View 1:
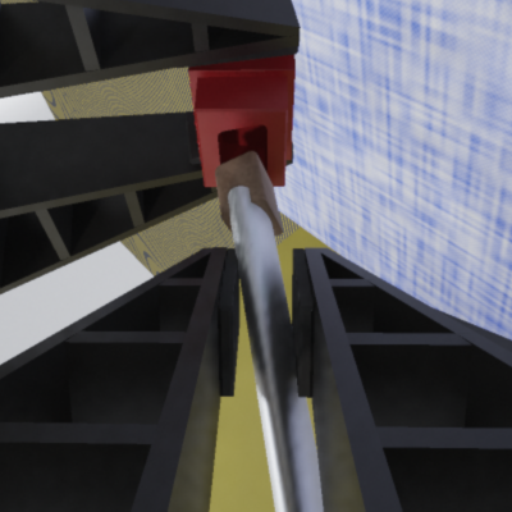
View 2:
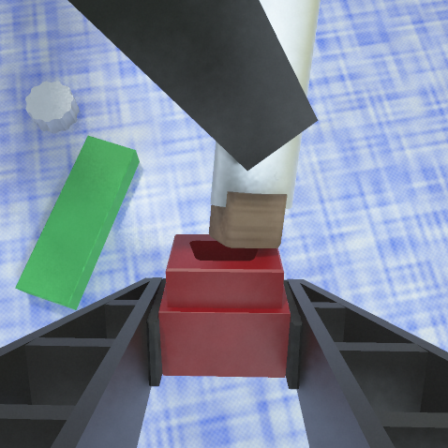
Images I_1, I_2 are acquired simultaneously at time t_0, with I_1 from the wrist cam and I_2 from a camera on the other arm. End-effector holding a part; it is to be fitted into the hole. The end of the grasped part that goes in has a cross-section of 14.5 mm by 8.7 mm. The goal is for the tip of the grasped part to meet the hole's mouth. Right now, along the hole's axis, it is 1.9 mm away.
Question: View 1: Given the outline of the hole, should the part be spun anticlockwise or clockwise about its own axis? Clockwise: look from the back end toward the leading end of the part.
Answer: Clockwise
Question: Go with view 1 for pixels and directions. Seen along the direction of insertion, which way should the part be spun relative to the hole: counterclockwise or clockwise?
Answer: It should be spun clockwise.
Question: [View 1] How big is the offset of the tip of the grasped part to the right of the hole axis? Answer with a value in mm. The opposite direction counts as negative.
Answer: 0
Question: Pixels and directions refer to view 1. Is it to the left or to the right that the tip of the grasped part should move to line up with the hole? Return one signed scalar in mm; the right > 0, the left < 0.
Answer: 0
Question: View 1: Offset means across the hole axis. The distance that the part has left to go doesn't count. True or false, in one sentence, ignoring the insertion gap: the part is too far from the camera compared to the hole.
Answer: True, it is too far from the camera.
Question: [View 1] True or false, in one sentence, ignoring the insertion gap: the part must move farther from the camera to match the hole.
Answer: False, it must not move farther from the camera.
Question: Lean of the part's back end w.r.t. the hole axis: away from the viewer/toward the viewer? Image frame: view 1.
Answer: Away
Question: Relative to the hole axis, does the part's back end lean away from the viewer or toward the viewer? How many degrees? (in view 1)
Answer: 5° away
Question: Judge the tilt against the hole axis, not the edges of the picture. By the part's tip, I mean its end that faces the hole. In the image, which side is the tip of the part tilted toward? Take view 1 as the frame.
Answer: Left
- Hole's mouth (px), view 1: (243, 152)
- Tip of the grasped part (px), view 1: (243, 175)
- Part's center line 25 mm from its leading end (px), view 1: (265, 299)
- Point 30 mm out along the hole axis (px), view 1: (238, 299)
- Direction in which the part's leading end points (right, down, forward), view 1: [-0.15, -0.83, 0.54]
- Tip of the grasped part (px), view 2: (247, 241)
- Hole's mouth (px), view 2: (224, 250)
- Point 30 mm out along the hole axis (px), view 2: (226, 95)
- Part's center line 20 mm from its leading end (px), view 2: (259, 139)
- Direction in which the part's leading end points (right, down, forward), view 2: [-0.09, 0.96, 0.26]
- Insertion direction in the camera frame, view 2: [0.00, 0.91, 0.41]
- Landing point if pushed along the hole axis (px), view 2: (247, 250)
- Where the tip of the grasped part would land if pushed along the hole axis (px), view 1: (243, 167)
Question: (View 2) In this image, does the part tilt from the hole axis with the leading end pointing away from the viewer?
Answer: No
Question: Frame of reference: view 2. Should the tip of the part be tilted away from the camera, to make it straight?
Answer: Yes
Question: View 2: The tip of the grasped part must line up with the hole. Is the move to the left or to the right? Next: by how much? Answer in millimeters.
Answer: 5 mm left
